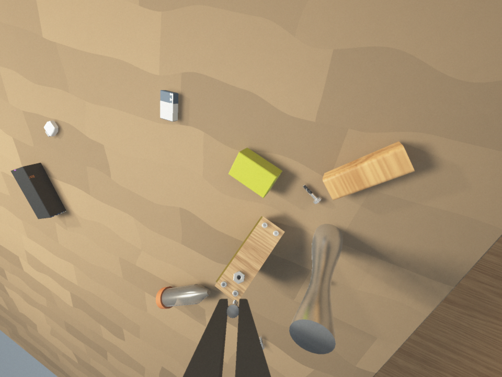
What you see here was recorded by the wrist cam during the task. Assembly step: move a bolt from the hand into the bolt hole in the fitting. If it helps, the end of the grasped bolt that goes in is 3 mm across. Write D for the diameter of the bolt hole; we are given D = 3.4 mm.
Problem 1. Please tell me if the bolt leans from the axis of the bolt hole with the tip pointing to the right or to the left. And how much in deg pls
1° right
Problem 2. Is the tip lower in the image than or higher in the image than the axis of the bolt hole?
Lower
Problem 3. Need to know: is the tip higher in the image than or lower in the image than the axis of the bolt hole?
Lower
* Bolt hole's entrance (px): (238, 277)
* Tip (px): (235, 302)
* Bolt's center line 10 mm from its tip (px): (234, 306)
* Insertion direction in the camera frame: [0.00, 0.21, 0.98]
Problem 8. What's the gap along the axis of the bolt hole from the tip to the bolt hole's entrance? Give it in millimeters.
Can't tell exactly from nearly end-on: about 37 to 58 mm. A look from the side would settle it.
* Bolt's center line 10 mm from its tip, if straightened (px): (234, 306)
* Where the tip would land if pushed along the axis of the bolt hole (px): (238, 288)
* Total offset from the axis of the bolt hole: 8.5 mm
